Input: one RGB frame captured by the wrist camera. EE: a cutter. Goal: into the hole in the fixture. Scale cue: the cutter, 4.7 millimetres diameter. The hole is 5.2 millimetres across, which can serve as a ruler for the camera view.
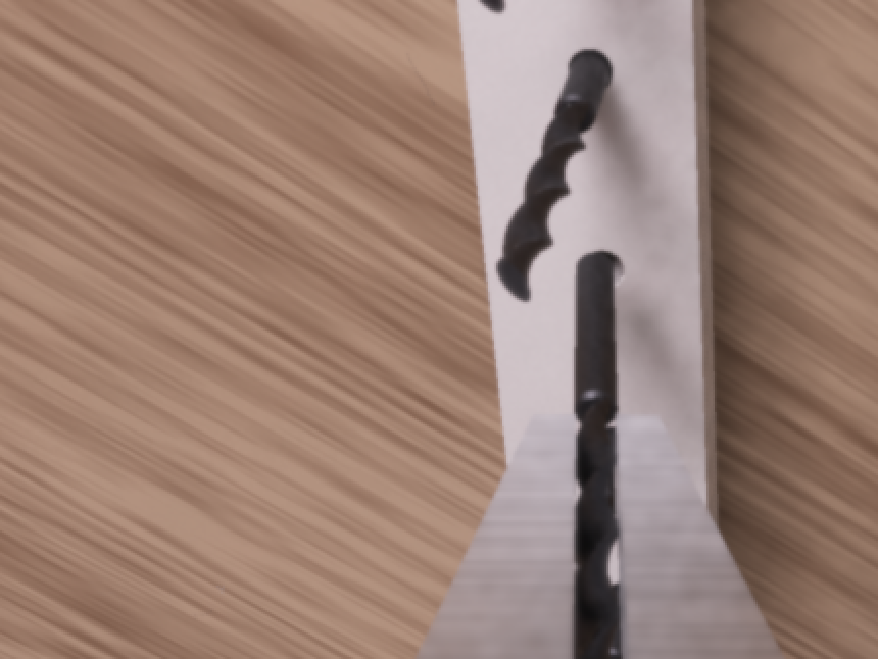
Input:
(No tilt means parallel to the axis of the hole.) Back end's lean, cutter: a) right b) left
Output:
a
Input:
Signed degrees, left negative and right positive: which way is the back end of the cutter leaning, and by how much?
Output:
+7°
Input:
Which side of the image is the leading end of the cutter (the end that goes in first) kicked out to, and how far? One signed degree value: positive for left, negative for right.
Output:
7°
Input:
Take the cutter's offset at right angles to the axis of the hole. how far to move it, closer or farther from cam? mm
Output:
farther, 3.5 mm
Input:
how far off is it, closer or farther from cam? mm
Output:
closer, 3.5 mm
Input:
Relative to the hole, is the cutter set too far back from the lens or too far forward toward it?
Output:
Too far forward toward the lens, 3.5 mm.
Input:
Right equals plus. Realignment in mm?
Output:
1.1 mm
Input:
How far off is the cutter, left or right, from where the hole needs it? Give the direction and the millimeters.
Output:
1.1 mm left
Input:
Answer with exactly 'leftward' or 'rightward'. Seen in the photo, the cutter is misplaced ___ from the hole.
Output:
leftward
